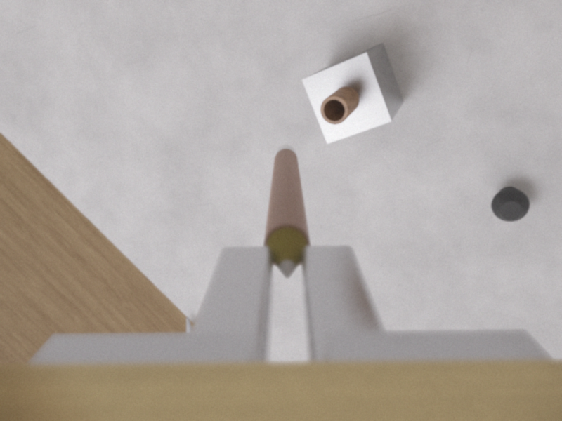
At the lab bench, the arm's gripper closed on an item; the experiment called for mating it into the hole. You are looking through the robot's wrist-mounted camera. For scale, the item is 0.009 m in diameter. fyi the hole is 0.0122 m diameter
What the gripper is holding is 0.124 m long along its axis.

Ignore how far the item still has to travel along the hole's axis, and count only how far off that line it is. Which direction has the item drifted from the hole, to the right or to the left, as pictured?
It has drifted to the right.

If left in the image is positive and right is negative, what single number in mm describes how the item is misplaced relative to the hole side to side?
-1.7 mm

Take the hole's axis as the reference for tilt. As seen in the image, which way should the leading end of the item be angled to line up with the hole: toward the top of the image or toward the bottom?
top

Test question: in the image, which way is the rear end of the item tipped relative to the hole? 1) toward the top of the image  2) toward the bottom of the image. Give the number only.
1

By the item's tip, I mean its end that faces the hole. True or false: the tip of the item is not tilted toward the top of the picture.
True

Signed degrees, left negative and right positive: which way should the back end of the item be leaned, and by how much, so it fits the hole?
-20°
